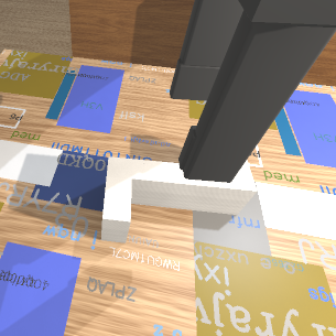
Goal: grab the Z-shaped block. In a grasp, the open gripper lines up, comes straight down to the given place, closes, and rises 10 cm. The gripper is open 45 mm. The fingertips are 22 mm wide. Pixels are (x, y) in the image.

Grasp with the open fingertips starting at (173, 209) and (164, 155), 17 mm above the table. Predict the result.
It's held firmly, and lifts cleanly.
